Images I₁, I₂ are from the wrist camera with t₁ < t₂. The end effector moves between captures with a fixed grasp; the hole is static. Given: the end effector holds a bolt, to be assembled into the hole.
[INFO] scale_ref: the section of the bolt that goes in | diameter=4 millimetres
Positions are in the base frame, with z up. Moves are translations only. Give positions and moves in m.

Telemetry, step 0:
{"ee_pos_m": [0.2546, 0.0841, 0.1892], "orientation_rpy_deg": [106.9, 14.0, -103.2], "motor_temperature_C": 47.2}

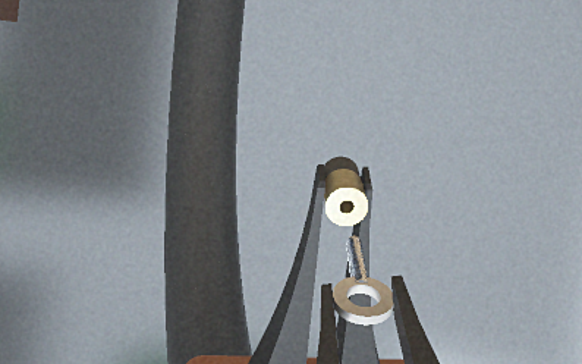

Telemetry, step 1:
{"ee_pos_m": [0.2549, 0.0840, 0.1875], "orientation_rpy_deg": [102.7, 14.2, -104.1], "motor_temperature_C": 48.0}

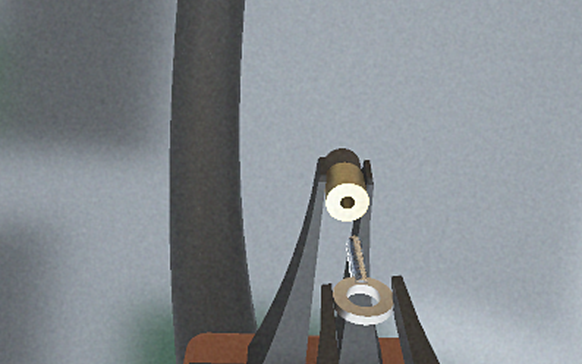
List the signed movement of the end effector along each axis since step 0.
[0.0003, -0.0001, -0.0017]

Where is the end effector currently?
[0.2549, 0.0840, 0.1875]
